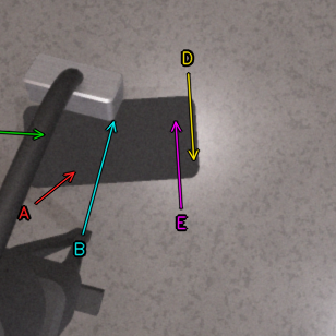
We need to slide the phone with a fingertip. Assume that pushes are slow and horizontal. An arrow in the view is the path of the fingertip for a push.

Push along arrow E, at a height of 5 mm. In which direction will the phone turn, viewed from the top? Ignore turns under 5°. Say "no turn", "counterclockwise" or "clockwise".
counterclockwise
